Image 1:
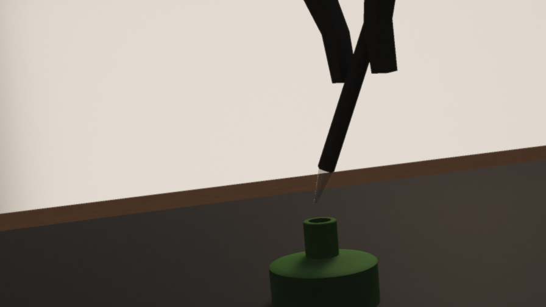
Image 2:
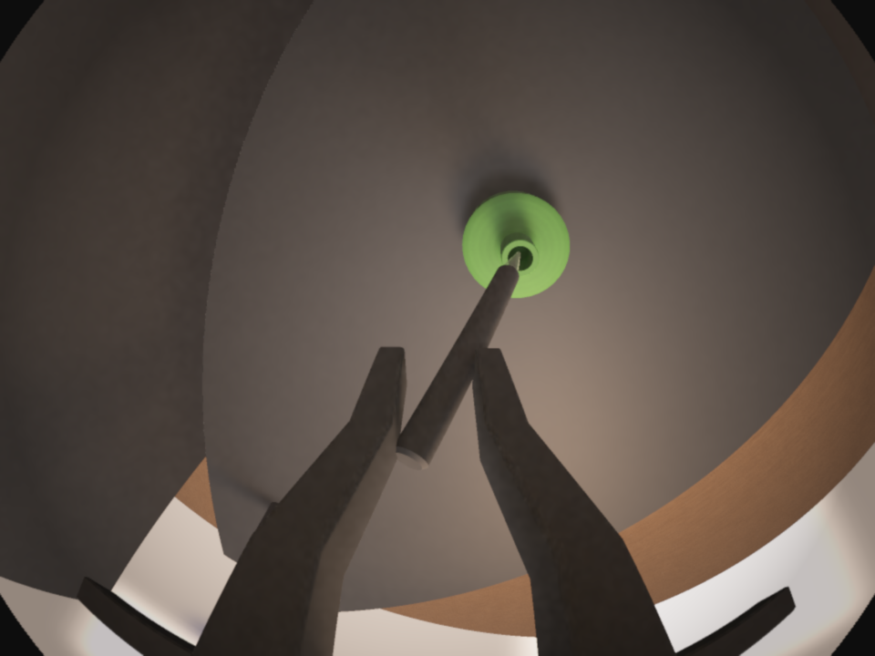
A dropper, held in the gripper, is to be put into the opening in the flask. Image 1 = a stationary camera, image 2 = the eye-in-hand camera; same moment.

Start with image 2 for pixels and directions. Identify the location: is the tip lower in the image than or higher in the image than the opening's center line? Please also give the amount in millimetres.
5.0 mm higher
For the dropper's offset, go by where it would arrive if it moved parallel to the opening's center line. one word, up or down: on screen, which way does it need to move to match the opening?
down
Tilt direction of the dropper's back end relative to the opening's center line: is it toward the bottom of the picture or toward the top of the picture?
Down
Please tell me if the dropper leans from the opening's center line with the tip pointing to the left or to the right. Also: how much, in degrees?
16° right
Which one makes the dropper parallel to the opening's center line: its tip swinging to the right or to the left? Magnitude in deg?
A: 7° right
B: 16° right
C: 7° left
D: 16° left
D
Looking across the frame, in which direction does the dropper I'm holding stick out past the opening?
To the left.
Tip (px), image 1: x=315, y=202
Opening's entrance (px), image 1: x=319, y=220
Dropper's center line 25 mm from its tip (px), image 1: x=330, y=155
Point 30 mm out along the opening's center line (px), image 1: x=315, y=162
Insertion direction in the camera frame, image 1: [0.08, 0.99, 0.11]
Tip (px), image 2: x=518, y=253
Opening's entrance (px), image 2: x=520, y=258
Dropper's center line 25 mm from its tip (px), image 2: x=502, y=285
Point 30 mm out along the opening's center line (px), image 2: x=527, y=280
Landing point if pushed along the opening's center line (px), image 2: x=516, y=247
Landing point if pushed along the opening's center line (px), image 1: x=316, y=222
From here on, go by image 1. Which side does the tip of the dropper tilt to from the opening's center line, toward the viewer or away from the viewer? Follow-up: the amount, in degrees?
1° toward
